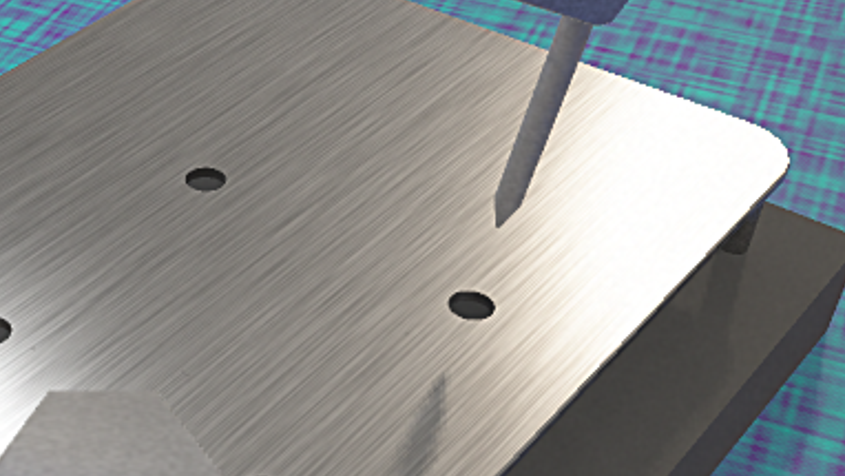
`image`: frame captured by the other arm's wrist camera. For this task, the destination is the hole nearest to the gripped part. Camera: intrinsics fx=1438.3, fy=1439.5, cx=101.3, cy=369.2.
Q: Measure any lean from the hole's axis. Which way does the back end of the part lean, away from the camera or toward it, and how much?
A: Toward the camera, 14 degrees.

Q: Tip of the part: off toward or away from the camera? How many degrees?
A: Away, 14°

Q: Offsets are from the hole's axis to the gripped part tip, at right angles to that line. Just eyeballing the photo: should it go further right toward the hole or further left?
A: It should go further left.

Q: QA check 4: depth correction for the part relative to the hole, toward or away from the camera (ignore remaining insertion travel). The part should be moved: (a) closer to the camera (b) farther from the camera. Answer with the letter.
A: a

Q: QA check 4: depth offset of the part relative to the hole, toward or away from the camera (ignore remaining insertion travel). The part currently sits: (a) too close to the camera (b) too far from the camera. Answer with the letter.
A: b

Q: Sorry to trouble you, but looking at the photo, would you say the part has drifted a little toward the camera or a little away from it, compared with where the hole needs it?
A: away

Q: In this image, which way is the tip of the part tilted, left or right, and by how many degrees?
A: Left, 7 degrees
